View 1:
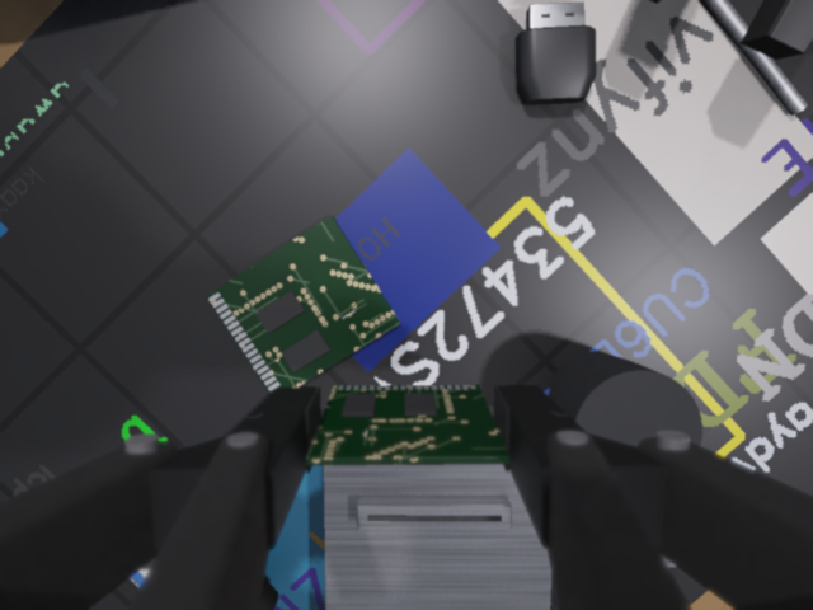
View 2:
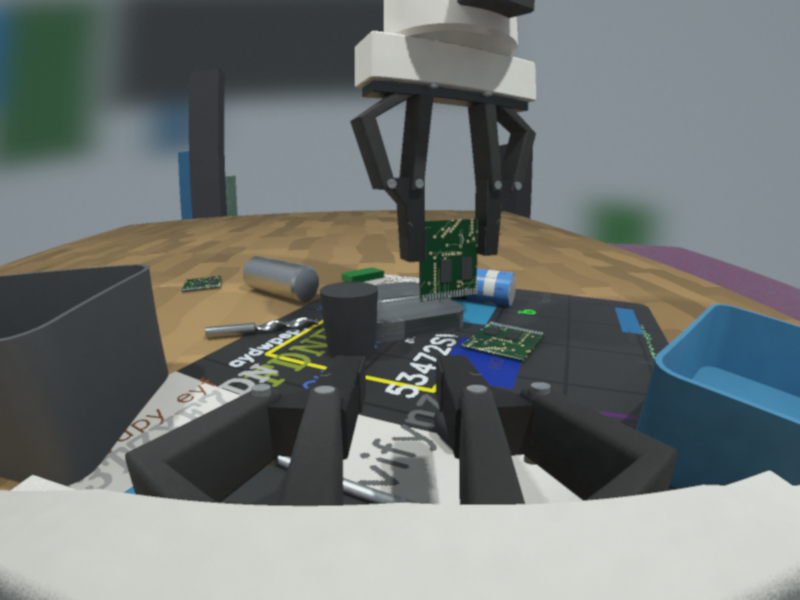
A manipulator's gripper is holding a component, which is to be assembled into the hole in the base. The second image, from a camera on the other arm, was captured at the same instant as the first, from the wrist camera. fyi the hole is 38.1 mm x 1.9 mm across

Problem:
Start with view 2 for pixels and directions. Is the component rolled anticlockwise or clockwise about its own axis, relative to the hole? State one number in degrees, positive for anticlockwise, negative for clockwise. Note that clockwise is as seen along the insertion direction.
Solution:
1

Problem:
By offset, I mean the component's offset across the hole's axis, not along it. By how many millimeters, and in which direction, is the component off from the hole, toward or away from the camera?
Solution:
32.1 mm toward the camera

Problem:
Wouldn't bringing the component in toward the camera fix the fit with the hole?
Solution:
No

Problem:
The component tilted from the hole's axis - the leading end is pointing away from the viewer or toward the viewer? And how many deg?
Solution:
Toward, 2°

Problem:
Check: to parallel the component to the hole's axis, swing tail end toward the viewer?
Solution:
Yes

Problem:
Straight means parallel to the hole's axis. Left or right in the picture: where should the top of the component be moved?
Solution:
Right

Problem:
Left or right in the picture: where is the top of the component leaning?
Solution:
Left

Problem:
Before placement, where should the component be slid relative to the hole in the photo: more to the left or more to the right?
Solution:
It should be slid more to the left.

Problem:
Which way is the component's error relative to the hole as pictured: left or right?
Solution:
Right
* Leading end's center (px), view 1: [406, 387]
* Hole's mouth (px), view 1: [434, 518]
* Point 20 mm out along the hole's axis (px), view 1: [438, 556]
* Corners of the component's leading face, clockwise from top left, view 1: [334, 385], [478, 384], [478, 390], [334, 391]
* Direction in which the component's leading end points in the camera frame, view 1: [-0.01, -0.17, 0.99]
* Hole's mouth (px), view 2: [407, 295]
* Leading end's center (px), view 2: [449, 297]
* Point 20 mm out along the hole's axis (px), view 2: [407, 266]
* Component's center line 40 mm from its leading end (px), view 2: [449, 228]
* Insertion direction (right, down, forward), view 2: [0.00, 0.95, 0.30]
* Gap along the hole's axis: 9.1 mm
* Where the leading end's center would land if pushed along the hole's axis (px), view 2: [448, 312]
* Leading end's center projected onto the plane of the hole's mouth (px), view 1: [406, 379]

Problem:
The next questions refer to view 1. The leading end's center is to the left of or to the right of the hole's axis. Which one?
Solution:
Left

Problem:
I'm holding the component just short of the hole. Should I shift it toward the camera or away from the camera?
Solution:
I should shift it away from the camera.

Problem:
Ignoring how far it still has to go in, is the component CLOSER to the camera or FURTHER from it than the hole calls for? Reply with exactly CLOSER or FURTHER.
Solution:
CLOSER
